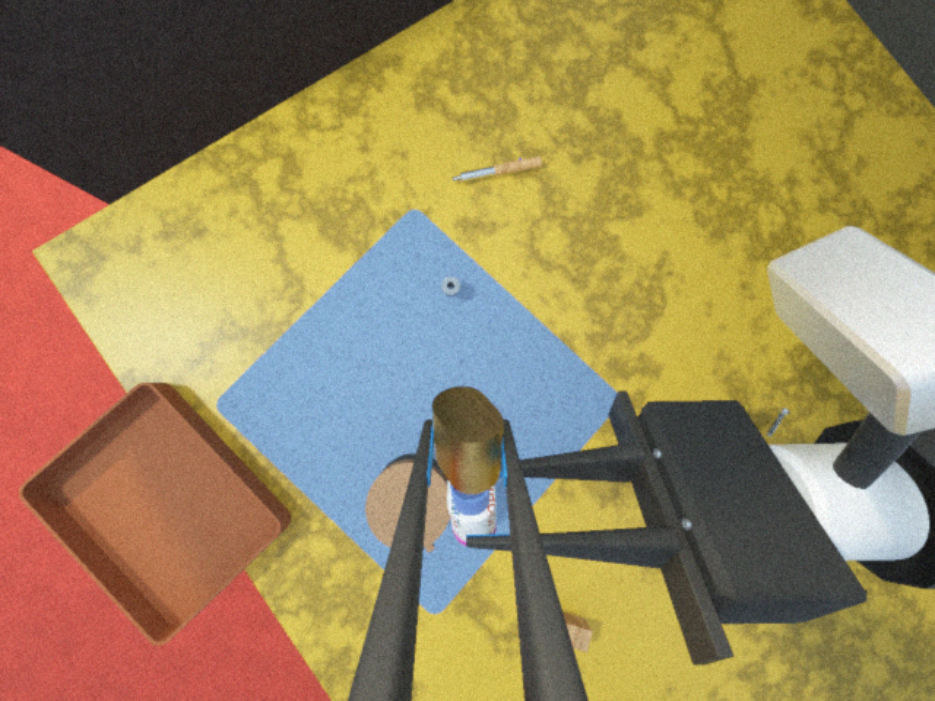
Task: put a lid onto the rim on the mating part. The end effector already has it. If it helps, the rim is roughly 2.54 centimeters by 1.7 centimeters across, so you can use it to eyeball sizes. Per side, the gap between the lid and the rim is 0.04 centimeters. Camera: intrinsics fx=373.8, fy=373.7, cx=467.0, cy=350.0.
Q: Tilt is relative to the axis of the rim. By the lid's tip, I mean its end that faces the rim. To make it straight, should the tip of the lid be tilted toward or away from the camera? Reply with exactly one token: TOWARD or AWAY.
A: AWAY
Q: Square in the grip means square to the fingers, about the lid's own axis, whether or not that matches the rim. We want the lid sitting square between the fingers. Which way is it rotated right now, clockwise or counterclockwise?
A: Right now it's rotated counterclockwise, by 30°.
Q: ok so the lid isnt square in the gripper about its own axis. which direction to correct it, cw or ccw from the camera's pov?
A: cw
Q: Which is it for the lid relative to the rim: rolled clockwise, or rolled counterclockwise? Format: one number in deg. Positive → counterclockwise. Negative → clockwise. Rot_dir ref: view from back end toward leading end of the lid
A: 30
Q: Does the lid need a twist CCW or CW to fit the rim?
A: It needs a 30° twist CW.
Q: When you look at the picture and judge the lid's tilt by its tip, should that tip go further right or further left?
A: The tip should go further right.
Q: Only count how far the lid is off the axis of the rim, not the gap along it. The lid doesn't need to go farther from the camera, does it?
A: Yes, it does.
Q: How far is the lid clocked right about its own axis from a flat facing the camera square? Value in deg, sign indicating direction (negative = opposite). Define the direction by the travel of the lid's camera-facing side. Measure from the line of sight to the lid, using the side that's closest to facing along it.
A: 30
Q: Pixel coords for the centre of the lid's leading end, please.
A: (467, 463)
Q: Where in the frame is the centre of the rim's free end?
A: (469, 474)
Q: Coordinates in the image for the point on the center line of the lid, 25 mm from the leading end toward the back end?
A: (466, 417)
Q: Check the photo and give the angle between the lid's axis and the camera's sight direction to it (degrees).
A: 38 degrees
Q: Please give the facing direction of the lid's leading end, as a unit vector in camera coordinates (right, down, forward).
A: [0.00, 0.82, 0.57]
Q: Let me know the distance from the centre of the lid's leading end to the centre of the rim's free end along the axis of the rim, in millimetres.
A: 20 mm
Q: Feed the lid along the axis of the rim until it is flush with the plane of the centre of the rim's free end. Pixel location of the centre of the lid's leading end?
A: (469, 486)
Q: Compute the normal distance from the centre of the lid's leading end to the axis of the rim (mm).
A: 6 mm
